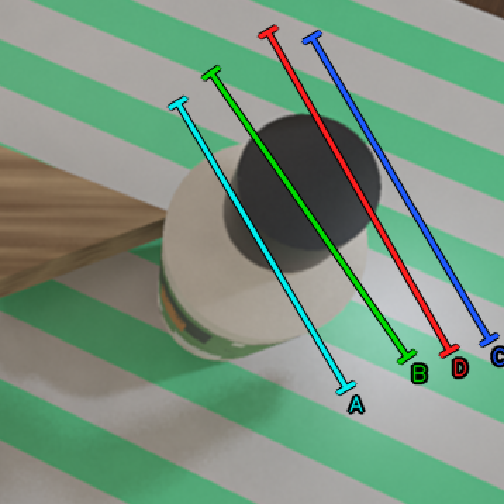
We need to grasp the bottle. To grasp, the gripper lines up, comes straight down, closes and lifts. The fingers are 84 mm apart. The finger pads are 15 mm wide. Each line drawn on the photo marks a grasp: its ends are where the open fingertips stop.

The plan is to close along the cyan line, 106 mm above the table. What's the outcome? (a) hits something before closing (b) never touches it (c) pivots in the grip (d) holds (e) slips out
d
